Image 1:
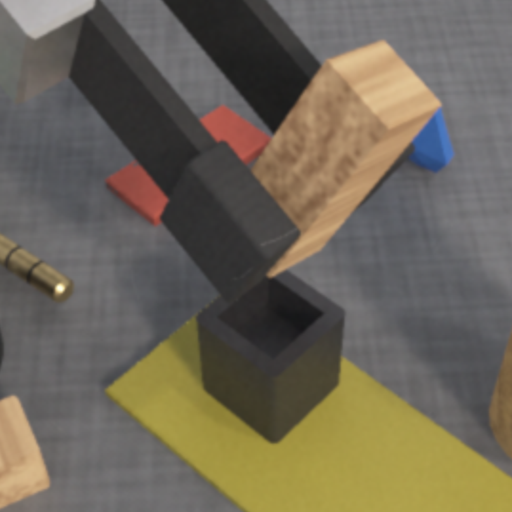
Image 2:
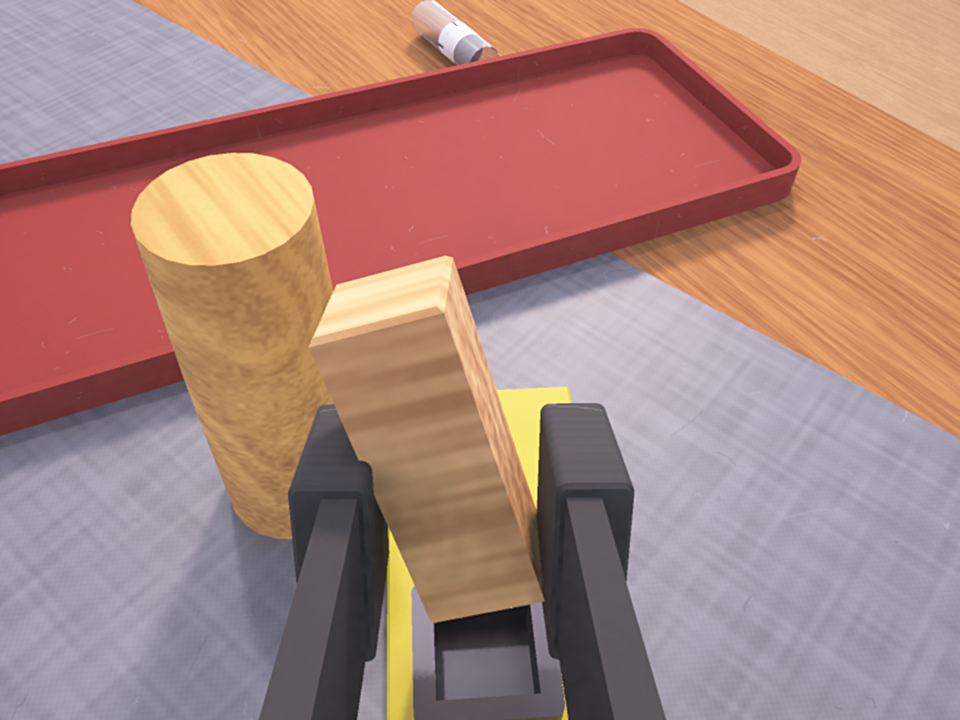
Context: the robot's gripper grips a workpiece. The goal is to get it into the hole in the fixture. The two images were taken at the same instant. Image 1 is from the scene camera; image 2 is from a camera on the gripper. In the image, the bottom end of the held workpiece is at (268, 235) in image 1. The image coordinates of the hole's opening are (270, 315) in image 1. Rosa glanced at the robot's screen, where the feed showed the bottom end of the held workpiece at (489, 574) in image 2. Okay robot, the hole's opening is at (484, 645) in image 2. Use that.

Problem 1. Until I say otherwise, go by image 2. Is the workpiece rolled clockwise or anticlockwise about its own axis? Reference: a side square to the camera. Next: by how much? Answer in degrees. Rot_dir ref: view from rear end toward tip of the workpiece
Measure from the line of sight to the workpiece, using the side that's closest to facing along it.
clockwise, 16°

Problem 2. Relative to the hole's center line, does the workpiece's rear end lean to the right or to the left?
left

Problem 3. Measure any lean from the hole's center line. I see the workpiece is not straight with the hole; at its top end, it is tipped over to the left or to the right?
It is tipped to the left.

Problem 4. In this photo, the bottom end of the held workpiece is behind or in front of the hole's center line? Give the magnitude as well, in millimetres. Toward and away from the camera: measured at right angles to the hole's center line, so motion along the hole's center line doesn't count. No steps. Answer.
in front, 0.2 mm

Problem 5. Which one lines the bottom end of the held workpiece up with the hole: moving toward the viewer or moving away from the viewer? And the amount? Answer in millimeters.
away, 0.2 mm

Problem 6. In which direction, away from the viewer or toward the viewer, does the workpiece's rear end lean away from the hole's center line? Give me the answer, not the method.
away

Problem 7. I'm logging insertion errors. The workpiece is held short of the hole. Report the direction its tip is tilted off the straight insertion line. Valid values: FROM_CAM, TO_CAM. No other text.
TO_CAM

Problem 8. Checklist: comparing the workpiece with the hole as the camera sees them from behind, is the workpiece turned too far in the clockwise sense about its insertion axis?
Yes

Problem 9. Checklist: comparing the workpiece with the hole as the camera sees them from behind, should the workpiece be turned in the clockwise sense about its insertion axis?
No
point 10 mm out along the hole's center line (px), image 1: (270, 283)
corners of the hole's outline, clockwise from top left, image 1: (216, 317), (268, 273), (325, 313), (273, 359)
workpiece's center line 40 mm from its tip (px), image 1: (382, 86)
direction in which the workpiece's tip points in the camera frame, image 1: [-0.43, 0.55, 0.71]
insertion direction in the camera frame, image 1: [0.01, 0.65, 0.76]
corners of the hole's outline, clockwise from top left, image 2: (432, 601), (529, 595), (540, 693), (436, 700)
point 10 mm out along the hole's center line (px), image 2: (486, 617)
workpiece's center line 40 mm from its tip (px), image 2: (387, 306)
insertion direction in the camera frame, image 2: [-0.01, 0.66, 0.75]
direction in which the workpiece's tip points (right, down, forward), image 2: [0.28, 0.84, 0.46]
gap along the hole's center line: 23.7 mm
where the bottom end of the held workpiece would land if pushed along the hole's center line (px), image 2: (486, 646)
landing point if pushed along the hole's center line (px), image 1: (269, 315)

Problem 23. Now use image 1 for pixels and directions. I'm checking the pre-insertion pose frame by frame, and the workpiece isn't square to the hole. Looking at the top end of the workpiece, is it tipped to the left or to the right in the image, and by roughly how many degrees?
To the right, about 26°

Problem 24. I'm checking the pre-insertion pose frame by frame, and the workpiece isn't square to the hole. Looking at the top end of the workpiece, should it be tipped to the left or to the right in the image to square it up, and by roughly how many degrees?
To the left, about 26°

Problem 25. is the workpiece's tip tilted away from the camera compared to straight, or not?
yes
